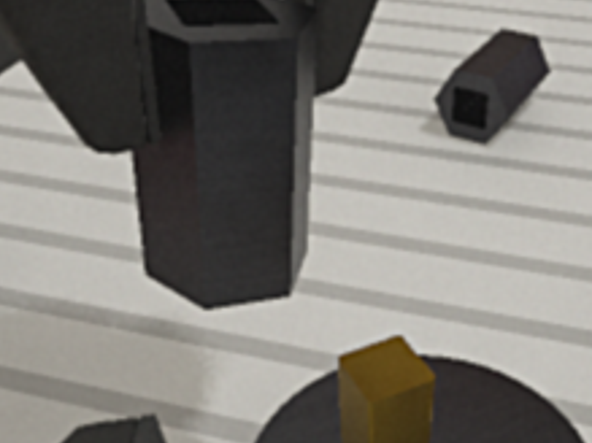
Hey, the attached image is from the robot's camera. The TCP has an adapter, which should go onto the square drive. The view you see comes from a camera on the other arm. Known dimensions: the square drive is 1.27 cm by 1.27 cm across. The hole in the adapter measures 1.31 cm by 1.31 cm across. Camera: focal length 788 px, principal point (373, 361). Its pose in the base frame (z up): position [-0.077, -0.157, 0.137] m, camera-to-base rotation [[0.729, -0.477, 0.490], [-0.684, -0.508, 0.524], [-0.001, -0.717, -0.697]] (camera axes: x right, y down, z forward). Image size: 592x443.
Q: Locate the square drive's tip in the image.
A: (385, 367)
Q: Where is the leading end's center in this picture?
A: (229, 265)
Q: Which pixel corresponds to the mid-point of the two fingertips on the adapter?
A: (227, 115)
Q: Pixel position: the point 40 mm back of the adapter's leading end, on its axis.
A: (221, 18)
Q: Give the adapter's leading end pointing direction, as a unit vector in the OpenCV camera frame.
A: [-0.09, 0.77, 0.63]
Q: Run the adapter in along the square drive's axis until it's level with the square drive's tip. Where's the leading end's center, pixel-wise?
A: (237, 319)
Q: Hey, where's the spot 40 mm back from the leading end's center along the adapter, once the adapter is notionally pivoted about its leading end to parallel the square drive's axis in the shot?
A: (190, 25)
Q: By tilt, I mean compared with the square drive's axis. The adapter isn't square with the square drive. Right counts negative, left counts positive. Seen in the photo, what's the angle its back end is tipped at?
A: -6°
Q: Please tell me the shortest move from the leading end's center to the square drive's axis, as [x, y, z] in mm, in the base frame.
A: [11.1, -27.0, 0.0]
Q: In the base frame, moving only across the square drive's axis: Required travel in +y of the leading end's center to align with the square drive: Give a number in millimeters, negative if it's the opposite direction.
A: -27
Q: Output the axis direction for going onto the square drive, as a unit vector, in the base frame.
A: [0.00, 0.00, -1.00]
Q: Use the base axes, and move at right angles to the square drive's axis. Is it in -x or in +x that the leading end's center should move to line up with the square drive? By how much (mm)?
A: +x, 11 mm
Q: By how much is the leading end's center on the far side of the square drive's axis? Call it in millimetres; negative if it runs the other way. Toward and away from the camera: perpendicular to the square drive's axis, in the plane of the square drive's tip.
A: 15
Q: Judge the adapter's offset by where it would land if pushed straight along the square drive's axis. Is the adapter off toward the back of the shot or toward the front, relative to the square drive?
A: Toward the back
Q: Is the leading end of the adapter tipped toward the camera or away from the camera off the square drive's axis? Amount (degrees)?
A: toward, 4°
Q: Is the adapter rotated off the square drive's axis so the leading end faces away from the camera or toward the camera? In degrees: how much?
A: toward, 4°
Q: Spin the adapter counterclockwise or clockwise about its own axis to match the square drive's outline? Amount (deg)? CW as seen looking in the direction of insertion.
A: counterclockwise, 5°
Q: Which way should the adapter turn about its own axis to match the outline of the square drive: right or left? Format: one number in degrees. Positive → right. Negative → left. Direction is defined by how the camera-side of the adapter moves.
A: 5
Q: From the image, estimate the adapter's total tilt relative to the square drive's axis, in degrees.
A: 7°
